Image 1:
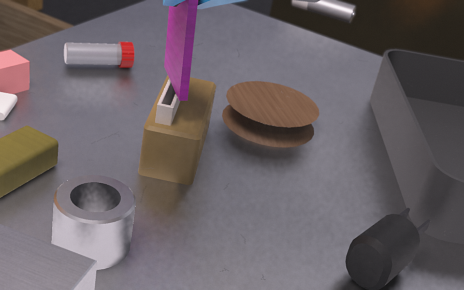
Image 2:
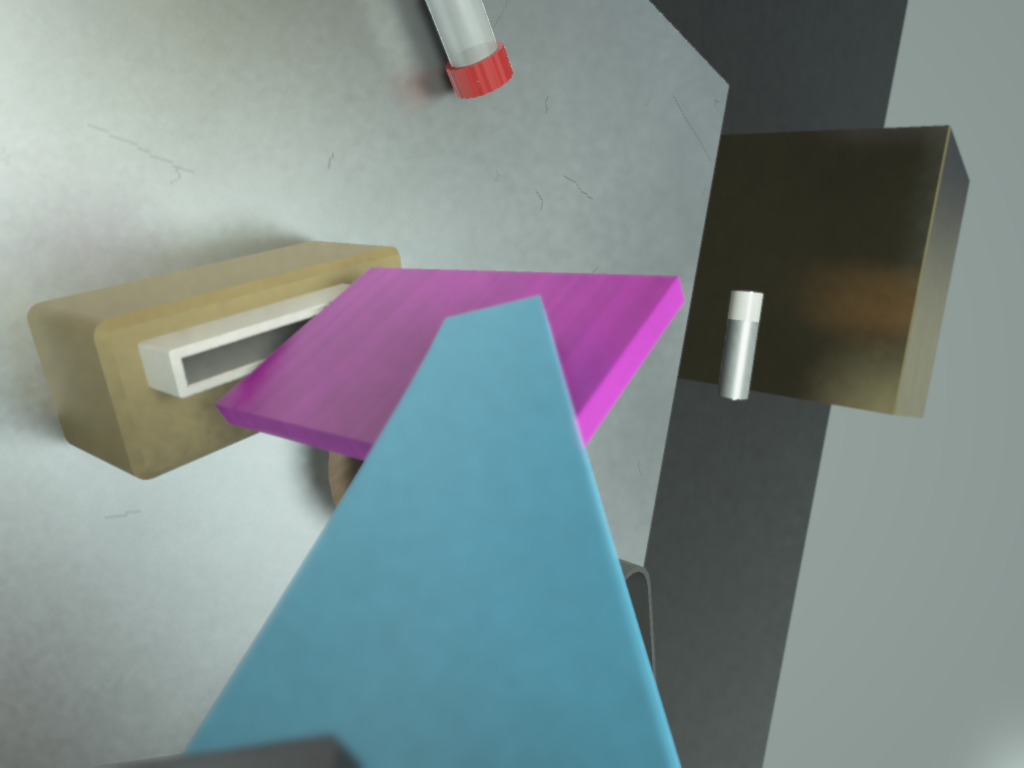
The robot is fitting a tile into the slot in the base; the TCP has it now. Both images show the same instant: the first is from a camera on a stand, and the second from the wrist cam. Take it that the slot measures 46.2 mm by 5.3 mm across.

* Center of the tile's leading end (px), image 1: (175, 82)
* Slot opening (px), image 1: (173, 87)
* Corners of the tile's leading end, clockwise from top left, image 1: (164, 66), (171, 66), (187, 100), (178, 100)
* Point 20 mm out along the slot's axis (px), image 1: (177, 56)
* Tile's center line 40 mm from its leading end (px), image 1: (181, 18)
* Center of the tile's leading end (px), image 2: (304, 339)
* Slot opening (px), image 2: (290, 337)
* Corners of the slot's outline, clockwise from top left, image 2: (182, 358), (373, 297), (376, 320), (189, 386)
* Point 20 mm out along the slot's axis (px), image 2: (355, 350)
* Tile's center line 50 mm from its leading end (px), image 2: (490, 363)
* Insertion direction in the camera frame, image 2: [-0.79, -0.16, 0.60]
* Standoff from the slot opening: 2.2 mm
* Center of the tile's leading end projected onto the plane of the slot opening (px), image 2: (297, 338)
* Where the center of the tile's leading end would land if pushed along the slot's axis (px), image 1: (174, 86)
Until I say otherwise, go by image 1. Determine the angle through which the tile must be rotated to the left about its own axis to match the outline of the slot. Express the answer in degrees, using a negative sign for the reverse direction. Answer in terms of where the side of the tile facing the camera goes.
+21
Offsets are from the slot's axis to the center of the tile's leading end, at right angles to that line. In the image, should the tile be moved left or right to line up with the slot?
Left
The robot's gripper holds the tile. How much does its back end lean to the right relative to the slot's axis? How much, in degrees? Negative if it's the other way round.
-3
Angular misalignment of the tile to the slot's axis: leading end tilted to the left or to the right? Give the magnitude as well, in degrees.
Right, 3°
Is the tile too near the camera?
No
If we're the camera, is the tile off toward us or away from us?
away from us
